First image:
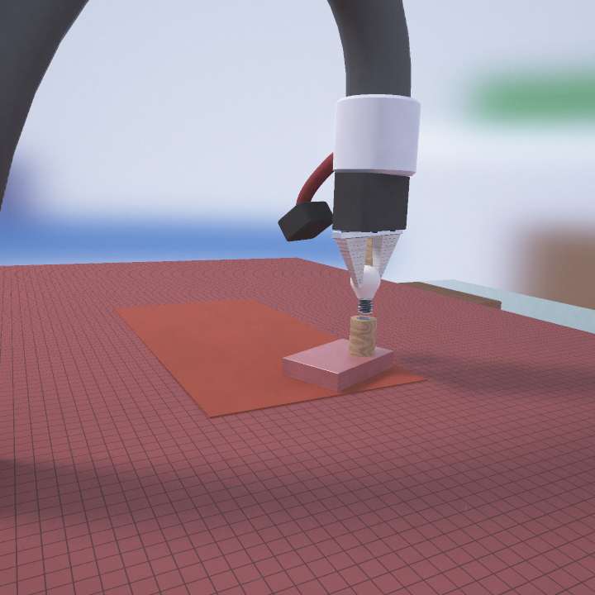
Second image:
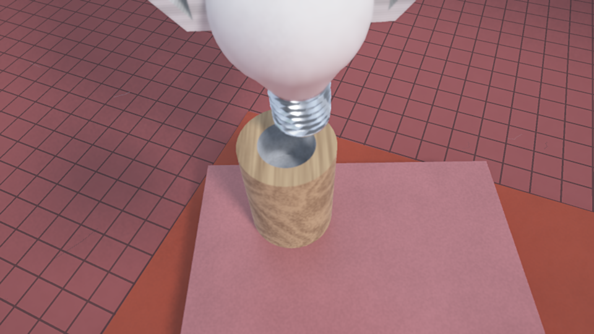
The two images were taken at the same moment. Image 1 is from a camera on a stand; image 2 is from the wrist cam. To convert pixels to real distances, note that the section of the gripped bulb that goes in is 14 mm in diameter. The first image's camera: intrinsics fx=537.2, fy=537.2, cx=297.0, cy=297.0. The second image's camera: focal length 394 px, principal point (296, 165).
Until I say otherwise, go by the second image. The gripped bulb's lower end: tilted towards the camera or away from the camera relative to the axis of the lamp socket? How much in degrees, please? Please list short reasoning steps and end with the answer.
If it were straight, the gripped bulb would be seen about 43° from end-on
It's seen about 37° from end-on
Its top leans 43 - 37 = 6° towards the camera, so its lower end points away from the camera
=> away, 6°
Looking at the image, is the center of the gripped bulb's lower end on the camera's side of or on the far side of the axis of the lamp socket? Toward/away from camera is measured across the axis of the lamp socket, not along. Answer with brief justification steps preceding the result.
The second image: lower end at (301, 114), lamp socket at (286, 144)
The first image: lower end at (365, 313), lamp socket at (363, 318)
Let g be the gap along the axis, d the offset away from the second image's camera, and s the offset to the right in the second image
s ≈ 4.1 mm
In the second image it looks 6.6 mm out along the axis: 0.63 g + 0.78 d - 0.03 s = 6.6
In the first image it looks 5.1 mm out along the axis: 0.98 g - 0.11 d - 0.19 s = 5.1
Solving: g = 6.4 mm, d = 3.5 mm
=> far side
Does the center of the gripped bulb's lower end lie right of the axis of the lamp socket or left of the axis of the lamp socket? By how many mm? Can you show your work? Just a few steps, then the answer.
Lower end at (301, 114), lamp socket at (286, 144)
Gap along the axis ≈ 6.4 mm
Pushed straight in, it lands at (302, 132)
Its miss has a component of 16.6 px right
Scale that way ≈ 4.01 px/mm
Offset = 16.6 / 4.01 = 4.1 mm
=> right, 4.1 mm
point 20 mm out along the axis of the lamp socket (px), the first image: (365, 297)
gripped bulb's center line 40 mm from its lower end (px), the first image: (365, 270)
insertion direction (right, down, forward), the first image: [-0.03, 0.98, 0.19]
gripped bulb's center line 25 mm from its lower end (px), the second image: (292, 32)
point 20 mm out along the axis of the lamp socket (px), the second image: (281, 83)
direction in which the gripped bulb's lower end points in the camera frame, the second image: [0.08, 0.50, 0.86]
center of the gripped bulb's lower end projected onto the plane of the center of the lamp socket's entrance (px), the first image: (364, 319)
